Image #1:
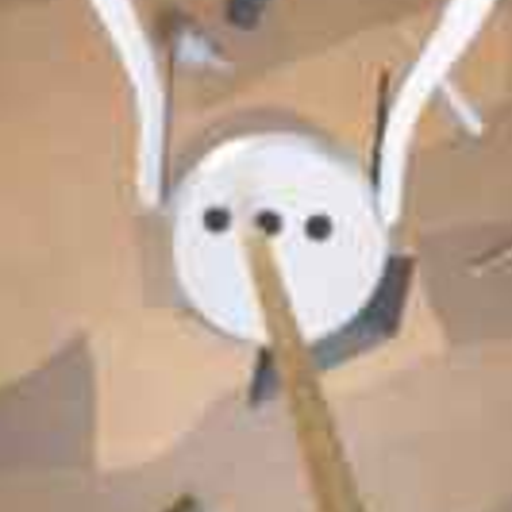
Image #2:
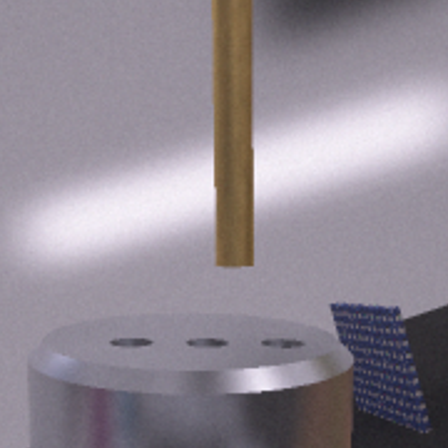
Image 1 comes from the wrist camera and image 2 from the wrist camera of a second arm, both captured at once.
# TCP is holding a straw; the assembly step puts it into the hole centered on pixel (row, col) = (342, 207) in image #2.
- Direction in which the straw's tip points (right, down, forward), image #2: [0.02, 0.99, 0.13]
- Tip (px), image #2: (234, 265)
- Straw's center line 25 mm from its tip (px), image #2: (232, 79)
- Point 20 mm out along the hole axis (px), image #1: (277, 253)
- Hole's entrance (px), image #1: (268, 223)
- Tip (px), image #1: (254, 238)
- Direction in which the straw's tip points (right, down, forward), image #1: [-0.18, -0.36, 0.91]
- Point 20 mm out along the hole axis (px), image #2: (208, 199)
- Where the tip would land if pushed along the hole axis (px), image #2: (233, 342)
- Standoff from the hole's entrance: 11 mm
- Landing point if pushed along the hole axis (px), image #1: (250, 223)
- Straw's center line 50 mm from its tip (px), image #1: (285, 336)

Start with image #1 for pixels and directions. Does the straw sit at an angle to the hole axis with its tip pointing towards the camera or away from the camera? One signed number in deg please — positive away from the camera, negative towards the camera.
-1

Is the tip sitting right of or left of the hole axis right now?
Left

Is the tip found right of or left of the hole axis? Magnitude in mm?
Left, 4 mm

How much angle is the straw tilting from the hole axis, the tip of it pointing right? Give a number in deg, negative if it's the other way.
-1
